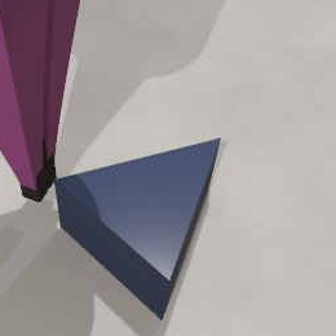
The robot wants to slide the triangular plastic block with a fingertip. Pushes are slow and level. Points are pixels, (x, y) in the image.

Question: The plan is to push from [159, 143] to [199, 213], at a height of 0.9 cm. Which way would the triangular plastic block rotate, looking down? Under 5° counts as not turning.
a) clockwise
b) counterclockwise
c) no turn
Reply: a

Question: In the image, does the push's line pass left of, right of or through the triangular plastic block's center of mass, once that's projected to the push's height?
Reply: Right of it

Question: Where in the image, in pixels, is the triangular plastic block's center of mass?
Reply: [146, 218]

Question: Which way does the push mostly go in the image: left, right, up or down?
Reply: down
